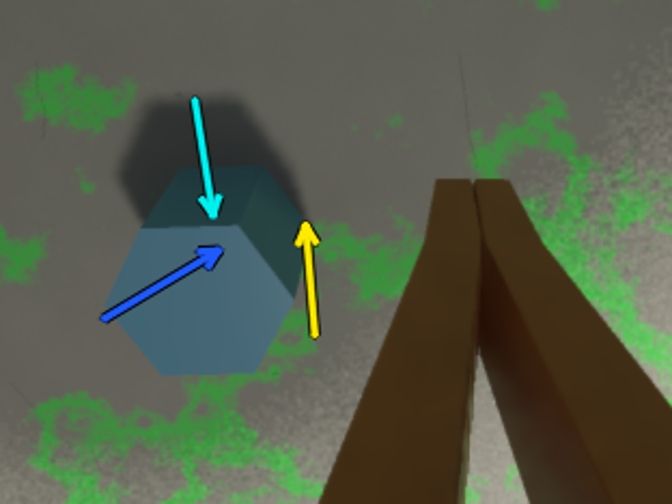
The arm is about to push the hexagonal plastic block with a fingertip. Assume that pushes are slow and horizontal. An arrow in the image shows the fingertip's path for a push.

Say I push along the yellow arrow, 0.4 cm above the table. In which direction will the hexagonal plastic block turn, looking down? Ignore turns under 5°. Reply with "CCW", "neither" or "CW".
CCW
